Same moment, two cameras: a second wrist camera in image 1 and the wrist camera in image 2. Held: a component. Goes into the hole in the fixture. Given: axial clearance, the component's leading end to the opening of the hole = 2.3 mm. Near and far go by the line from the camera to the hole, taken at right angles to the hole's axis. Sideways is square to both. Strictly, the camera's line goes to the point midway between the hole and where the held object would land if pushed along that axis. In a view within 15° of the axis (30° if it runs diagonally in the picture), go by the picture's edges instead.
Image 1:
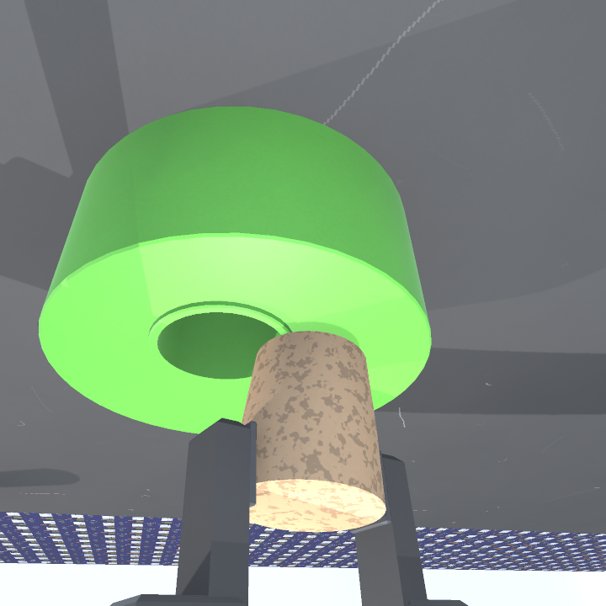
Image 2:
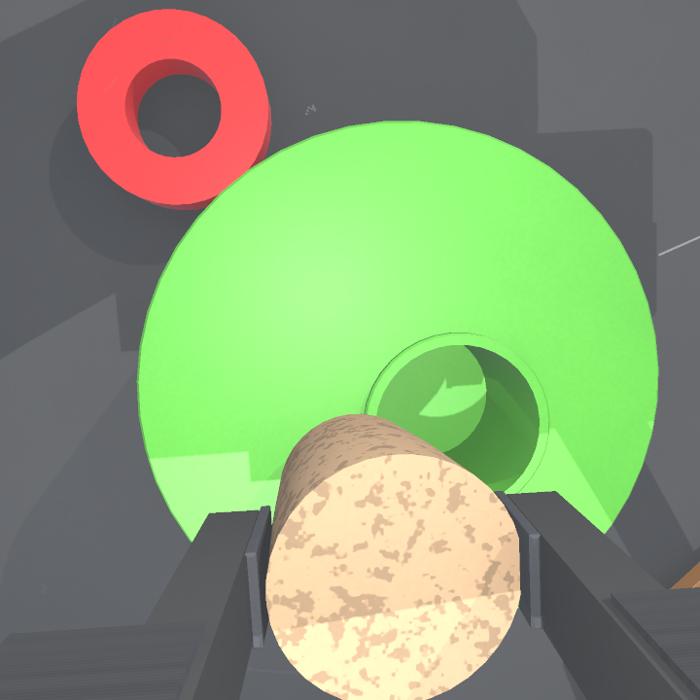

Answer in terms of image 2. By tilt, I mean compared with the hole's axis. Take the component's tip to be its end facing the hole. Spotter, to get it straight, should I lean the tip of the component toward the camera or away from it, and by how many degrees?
Away from the camera, 3°
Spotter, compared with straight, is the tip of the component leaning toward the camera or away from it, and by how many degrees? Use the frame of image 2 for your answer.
Toward the camera, 3°
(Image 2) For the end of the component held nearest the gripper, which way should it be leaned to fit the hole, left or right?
left
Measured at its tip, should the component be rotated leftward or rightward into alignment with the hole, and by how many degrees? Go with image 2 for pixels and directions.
Rightward, 5°
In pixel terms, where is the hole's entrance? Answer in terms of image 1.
(222, 349)
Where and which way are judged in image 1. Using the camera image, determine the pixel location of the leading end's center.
(311, 364)
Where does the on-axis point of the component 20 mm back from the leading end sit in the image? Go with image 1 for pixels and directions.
(308, 443)
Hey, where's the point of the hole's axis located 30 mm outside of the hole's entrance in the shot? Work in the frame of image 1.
(212, 479)
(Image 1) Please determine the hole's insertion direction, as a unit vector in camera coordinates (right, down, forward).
[-0.03, -0.80, 0.60]
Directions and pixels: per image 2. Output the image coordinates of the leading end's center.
(355, 487)
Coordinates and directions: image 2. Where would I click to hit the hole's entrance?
(458, 427)
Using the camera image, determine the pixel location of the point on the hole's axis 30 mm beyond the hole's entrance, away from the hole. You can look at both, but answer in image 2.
(514, 482)
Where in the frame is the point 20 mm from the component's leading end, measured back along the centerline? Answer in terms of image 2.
(377, 535)
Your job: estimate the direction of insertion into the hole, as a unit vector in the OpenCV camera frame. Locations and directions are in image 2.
[-0.05, -0.10, 0.99]
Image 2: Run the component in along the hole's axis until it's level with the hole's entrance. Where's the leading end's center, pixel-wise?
(354, 483)
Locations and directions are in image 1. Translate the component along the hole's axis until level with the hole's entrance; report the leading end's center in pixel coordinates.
(310, 355)
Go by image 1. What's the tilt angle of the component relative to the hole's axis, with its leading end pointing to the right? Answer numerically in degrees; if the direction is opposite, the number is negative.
+4
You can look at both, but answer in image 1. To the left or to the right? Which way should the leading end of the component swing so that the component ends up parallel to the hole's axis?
Left
